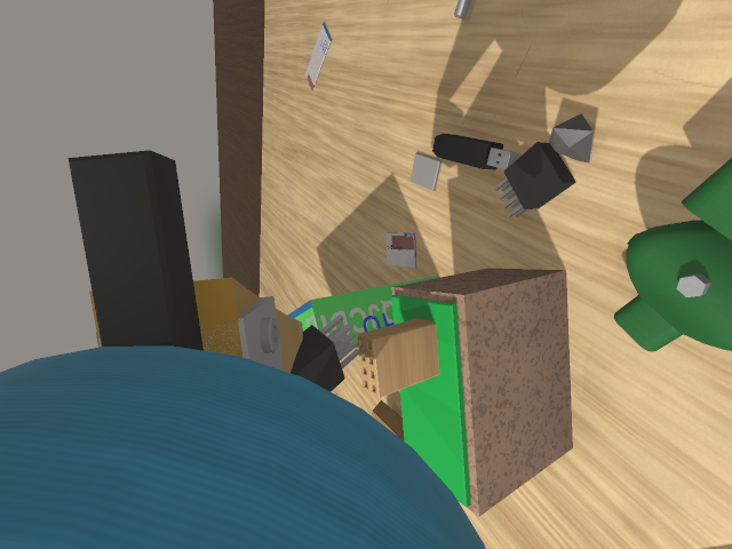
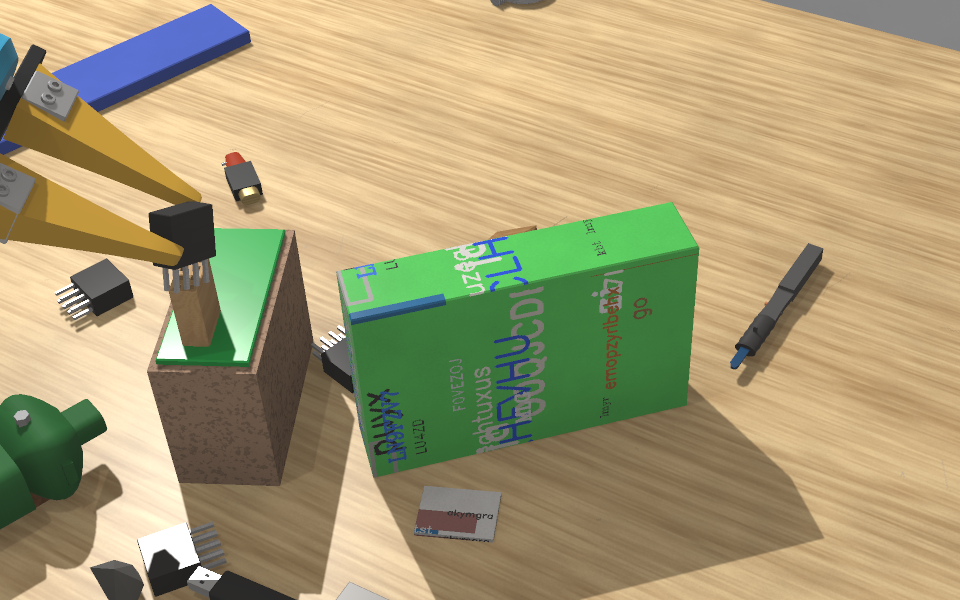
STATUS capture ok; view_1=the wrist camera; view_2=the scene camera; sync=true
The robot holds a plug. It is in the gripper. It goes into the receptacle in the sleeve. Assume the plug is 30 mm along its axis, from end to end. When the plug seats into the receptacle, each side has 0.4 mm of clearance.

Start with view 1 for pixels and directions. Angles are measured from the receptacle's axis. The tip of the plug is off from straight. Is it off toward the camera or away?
toward
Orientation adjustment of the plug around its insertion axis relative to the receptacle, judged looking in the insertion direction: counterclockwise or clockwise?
counterclockwise
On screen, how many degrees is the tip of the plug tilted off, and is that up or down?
24°, up
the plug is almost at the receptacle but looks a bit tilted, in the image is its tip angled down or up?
its tip is angled up.
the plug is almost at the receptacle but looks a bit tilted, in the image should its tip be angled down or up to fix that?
its tip should be angled down.
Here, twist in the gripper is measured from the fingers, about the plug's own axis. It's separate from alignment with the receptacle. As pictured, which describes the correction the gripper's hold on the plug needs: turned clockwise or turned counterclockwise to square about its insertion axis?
It needs to be turned counterclockwise.
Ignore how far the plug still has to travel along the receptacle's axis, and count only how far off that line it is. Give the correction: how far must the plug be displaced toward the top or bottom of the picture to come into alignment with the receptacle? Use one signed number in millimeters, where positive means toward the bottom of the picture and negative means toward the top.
+12.1 mm
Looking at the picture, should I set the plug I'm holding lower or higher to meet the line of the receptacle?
lower
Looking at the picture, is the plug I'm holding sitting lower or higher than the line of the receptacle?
higher
